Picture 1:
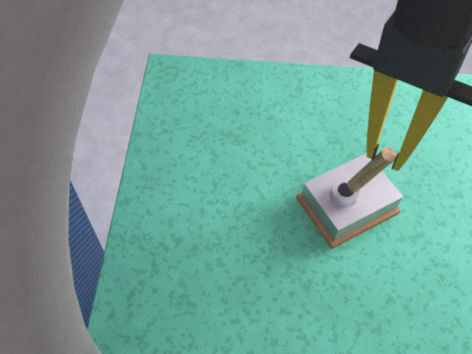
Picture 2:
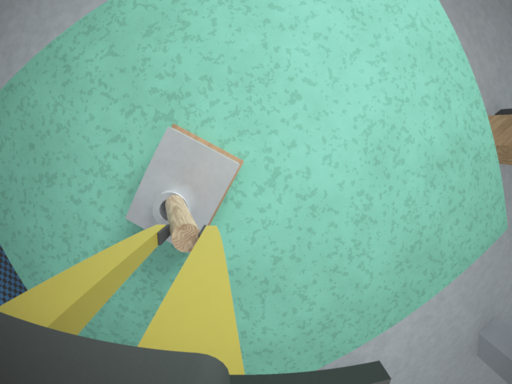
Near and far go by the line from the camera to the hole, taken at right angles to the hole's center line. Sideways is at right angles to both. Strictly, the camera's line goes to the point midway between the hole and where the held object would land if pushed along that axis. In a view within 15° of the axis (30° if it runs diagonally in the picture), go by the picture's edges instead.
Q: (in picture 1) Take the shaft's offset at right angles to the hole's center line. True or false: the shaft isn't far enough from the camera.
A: False

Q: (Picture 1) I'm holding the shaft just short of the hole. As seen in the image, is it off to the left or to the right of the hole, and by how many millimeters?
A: To the right, 6.8 mm

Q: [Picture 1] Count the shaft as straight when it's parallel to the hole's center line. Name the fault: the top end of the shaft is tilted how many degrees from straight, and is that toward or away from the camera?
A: 3 degrees toward the camera

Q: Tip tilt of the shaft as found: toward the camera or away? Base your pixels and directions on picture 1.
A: As found, the tip is tilted 3° away from the camera.

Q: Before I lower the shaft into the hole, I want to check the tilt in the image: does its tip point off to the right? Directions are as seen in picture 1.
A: No
